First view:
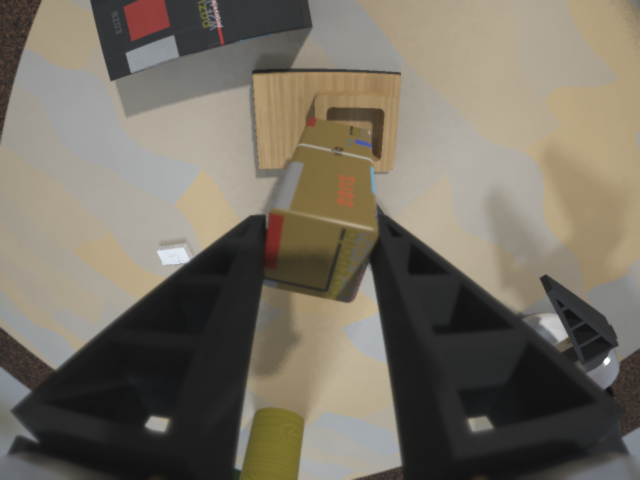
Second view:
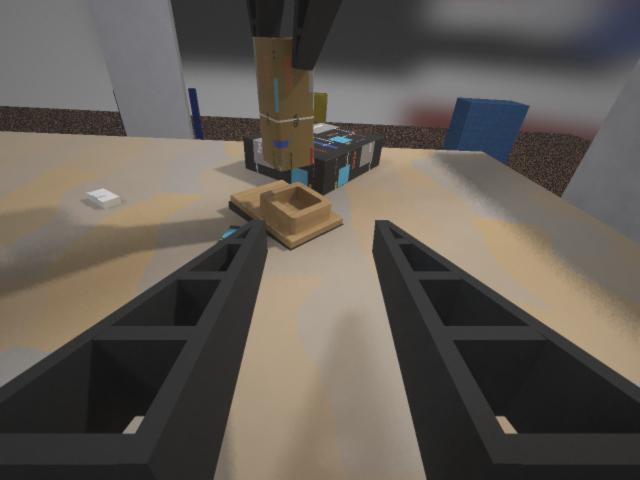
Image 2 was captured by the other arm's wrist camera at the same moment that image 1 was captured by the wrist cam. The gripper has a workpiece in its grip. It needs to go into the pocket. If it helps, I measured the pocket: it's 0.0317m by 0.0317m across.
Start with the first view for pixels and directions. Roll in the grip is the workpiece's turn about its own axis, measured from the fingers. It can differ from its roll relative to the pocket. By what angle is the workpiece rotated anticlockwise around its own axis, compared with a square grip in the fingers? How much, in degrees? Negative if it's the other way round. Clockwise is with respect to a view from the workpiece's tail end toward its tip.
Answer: -11
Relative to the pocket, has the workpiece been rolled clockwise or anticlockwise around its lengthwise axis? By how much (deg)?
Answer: Clockwise, 11°
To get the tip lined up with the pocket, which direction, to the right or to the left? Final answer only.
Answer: Right
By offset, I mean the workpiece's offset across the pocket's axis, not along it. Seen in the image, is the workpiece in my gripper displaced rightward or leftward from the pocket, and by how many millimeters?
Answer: Leftward, 12.7 mm
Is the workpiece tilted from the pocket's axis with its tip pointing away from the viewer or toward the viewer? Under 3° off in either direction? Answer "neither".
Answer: neither
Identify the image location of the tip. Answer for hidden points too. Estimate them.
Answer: (333, 151)
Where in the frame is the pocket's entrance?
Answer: (354, 135)
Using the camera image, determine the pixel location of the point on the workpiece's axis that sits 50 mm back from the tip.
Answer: (324, 204)
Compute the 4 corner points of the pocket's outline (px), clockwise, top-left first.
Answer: (326, 107), (384, 108), (380, 161), (326, 160)
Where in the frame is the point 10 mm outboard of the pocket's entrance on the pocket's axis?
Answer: (356, 140)
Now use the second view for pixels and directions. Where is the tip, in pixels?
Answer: (288, 162)
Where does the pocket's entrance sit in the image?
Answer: (296, 198)
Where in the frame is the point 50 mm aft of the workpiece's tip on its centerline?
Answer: (285, 93)
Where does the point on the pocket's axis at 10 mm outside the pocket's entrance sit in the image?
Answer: (297, 187)
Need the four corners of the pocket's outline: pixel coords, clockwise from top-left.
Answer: (269, 195), (298, 185), (323, 201), (294, 212)
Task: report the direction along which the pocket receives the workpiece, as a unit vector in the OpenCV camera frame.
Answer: [-0.12, 0.79, 0.60]
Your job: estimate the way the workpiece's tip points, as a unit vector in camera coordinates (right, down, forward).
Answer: [-0.02, 0.82, 0.57]
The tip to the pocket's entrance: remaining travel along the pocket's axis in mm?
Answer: 27.0 mm
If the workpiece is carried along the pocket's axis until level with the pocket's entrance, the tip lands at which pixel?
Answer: (286, 191)
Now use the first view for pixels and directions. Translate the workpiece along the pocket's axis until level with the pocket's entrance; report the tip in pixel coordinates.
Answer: (331, 135)
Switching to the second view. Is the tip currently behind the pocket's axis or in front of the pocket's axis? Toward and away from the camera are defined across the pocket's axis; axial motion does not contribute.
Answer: Behind
